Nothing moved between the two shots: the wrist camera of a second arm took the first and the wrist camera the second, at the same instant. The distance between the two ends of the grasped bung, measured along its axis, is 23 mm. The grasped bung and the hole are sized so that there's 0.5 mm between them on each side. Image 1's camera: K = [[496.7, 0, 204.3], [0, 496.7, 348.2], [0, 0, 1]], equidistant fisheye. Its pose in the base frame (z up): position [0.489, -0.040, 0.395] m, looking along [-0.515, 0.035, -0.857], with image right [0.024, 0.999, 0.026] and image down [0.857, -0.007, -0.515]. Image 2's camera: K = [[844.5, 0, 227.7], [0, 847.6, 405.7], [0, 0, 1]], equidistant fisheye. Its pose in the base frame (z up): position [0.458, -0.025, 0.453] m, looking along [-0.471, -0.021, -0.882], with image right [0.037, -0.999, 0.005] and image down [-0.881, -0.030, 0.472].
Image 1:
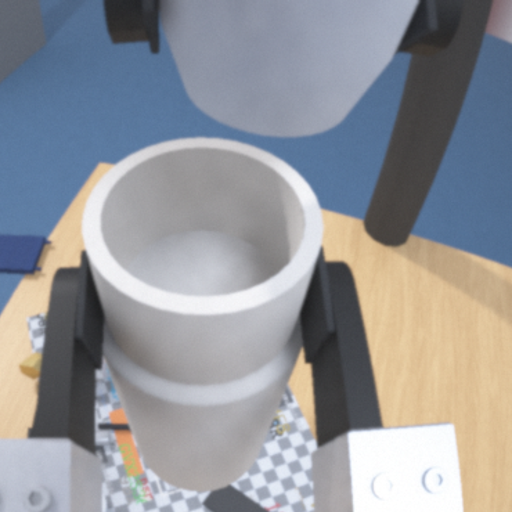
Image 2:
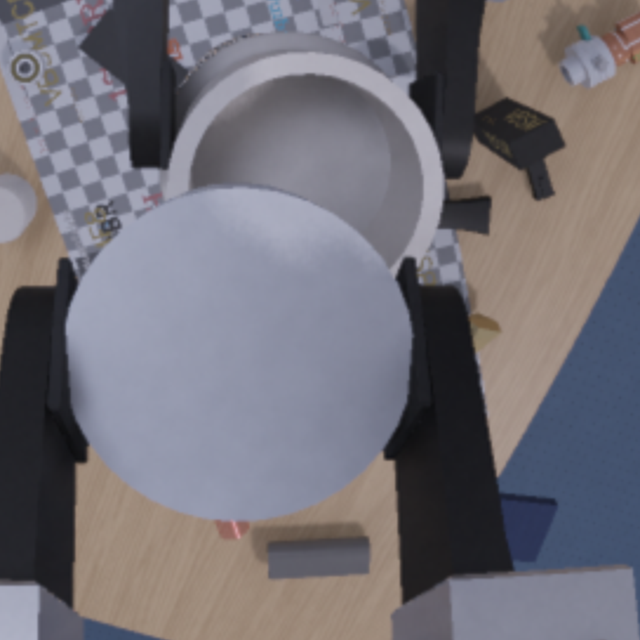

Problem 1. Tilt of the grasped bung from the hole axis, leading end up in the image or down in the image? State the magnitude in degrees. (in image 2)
down, 3°
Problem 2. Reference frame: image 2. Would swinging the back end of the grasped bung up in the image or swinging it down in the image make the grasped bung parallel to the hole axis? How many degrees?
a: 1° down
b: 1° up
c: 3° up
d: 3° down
d
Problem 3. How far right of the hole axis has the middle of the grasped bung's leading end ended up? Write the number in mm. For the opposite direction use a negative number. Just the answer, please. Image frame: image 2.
-10
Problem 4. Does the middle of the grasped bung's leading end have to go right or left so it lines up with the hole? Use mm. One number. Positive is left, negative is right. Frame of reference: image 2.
-10
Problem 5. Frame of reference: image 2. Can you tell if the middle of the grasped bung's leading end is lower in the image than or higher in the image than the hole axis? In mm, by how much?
lower, 10 mm
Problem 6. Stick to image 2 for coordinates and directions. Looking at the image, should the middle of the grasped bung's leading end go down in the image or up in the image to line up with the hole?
up
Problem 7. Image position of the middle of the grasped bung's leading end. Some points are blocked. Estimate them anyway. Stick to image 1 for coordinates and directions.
(268, 84)
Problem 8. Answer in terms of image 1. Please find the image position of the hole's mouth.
(202, 211)
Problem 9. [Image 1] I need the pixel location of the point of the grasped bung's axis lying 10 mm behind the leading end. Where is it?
(277, 27)
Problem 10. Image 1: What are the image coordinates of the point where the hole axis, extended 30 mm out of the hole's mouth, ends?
(205, 37)
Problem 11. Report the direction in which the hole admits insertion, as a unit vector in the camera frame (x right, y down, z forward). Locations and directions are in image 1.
[-0.01, 0.47, 0.88]
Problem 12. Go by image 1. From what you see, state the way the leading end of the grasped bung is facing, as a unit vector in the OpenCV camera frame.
[-0.04, 0.42, 0.90]
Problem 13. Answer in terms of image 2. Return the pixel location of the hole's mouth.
(307, 192)
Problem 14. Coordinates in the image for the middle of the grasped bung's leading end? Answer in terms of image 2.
(237, 302)
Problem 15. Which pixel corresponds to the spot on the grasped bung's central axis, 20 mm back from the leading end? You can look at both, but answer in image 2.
(238, 356)
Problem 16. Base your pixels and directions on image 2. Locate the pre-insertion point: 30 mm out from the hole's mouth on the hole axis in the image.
(340, 246)
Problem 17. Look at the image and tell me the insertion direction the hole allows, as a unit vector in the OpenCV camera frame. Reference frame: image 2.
[-0.02, -0.42, 0.91]
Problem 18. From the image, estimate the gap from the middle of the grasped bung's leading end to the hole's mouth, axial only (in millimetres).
17 mm
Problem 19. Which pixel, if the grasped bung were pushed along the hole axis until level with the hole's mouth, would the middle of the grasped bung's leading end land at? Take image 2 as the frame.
(233, 263)
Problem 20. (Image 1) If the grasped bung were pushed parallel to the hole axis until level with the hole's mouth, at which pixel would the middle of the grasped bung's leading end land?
(258, 168)
